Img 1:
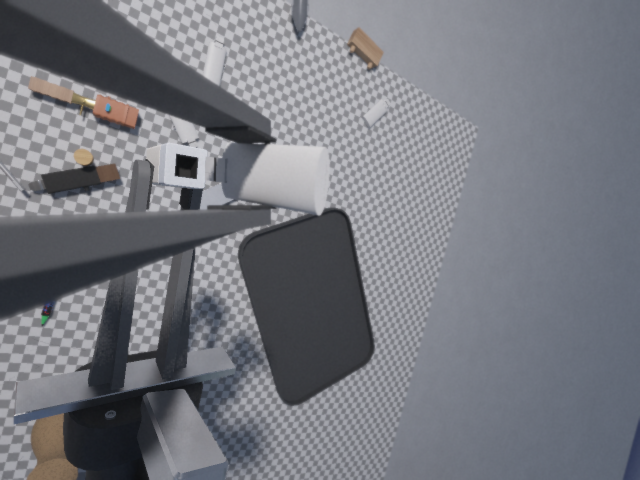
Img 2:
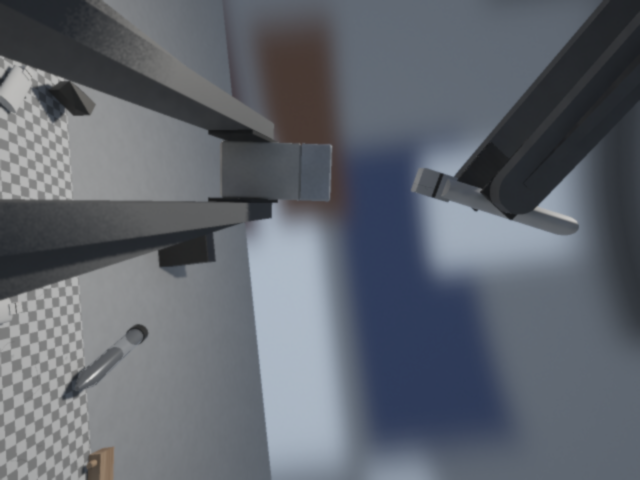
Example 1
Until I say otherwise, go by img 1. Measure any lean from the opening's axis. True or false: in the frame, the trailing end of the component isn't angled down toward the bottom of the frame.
False

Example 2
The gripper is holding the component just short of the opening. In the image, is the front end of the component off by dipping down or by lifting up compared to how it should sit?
up

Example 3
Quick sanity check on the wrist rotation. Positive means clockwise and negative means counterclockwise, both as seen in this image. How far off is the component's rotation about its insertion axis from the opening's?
-5°

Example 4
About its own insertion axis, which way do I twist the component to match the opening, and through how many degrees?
Clockwise, through 5 degrees.

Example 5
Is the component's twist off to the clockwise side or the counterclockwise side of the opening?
counterclockwise

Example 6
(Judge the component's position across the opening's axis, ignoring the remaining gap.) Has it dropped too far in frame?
Yes

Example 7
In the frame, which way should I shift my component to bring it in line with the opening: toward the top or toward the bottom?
top

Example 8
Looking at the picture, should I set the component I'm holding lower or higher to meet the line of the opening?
higher

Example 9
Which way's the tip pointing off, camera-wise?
Toward the camera.
